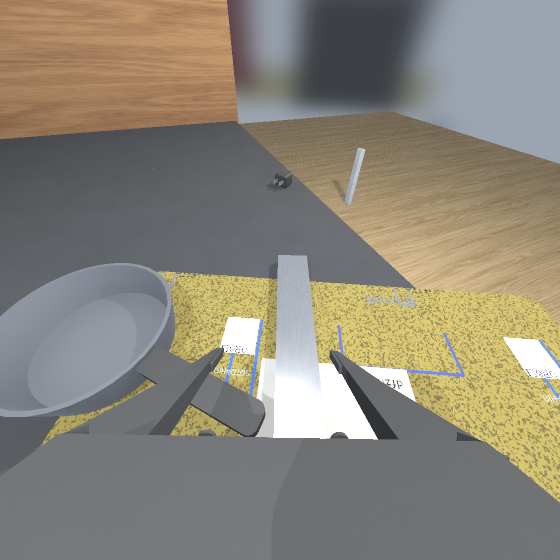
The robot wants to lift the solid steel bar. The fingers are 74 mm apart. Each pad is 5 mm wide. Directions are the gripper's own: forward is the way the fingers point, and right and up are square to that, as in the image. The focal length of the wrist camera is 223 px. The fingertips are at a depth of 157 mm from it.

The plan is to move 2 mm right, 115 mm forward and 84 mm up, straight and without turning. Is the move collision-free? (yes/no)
yes

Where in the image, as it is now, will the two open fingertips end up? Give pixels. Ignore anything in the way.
(249, 248) and (311, 249)
